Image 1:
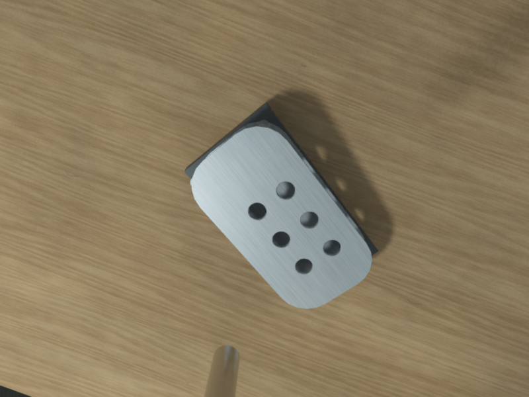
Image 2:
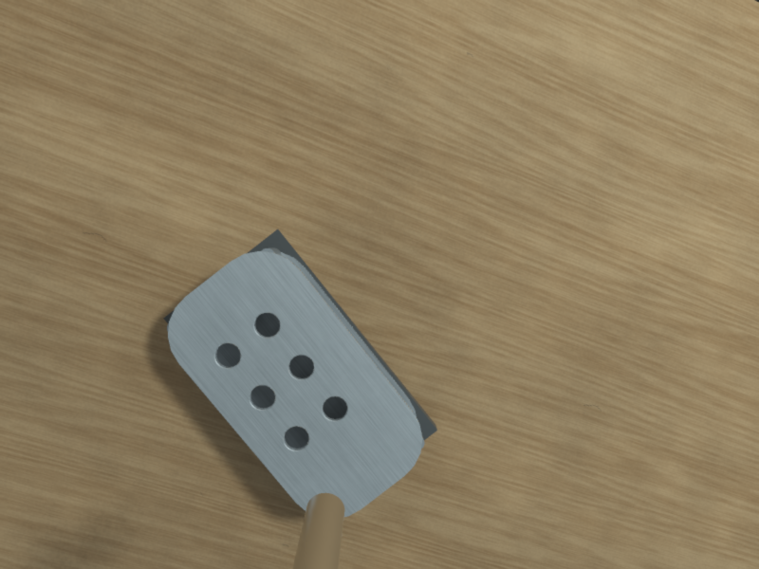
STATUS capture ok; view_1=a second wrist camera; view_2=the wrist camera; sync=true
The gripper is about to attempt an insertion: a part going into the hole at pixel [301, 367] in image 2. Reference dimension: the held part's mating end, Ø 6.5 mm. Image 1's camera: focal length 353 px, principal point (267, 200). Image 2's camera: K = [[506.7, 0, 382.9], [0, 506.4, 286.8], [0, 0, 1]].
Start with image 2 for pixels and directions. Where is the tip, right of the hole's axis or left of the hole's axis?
right
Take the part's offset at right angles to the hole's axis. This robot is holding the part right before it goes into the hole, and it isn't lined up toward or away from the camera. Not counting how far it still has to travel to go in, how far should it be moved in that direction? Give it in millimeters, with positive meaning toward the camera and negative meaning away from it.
+1.9 mm
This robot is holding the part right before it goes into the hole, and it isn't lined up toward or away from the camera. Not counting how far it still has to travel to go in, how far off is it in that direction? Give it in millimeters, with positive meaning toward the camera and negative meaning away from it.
-1.9 mm
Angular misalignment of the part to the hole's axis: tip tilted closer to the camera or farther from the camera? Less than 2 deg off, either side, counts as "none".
closer
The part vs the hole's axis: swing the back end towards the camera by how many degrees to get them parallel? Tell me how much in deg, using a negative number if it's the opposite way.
8
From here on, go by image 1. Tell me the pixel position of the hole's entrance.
(281, 239)
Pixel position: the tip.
(226, 357)
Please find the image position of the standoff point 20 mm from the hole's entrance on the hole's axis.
(281, 261)
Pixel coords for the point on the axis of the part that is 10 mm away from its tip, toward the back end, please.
(221, 387)
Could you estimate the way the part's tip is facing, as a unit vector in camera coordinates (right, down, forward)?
[0.00, -0.21, 0.98]
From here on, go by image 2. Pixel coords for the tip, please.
(325, 509)
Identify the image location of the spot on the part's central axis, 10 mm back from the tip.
(318, 552)
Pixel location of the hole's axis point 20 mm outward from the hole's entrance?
(292, 384)
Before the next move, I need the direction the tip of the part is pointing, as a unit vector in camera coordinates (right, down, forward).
[0.00, -0.21, 0.98]
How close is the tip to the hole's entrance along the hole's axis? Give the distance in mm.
76.9 mm
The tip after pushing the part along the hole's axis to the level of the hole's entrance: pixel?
(342, 384)
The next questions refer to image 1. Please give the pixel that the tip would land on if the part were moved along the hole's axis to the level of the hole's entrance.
(252, 227)
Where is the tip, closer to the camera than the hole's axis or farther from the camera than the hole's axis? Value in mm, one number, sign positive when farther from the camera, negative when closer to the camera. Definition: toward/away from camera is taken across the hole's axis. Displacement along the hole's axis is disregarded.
-4.4
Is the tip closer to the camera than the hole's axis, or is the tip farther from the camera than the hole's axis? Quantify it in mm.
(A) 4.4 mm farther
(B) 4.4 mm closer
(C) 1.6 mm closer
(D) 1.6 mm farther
B
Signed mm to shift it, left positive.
-13.5 mm
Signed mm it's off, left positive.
13.5 mm
